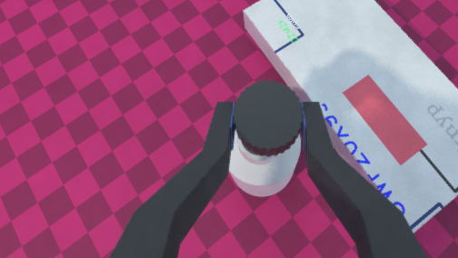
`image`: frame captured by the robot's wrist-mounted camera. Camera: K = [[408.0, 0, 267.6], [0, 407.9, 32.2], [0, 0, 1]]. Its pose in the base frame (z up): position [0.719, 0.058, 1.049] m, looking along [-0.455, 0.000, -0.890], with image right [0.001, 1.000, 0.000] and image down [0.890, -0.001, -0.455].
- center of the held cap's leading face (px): (268, 123)
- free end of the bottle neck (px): (260, 135)
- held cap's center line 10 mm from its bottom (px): (268, 116)
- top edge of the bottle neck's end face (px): (260, 112)
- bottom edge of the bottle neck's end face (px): (259, 159)
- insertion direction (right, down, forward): [0.00, 0.46, 0.89]
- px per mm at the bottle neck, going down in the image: 2.3
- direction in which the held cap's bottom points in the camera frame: [0.00, 0.46, 0.89]
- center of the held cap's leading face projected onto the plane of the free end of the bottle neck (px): (268, 134)

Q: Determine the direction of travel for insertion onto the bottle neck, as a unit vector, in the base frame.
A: [0.00, 0.00, -1.00]

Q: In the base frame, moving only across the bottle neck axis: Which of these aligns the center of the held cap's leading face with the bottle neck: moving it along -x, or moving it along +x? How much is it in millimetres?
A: 0 mm

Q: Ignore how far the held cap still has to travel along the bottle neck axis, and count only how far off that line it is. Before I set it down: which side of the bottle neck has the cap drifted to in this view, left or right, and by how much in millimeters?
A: Right, 3 millimeters

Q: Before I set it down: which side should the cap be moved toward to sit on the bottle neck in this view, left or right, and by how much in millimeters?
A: Left, 3 millimeters

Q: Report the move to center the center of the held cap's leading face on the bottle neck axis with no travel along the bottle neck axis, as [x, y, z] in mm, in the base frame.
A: [0.4, -3.4, 0.0]
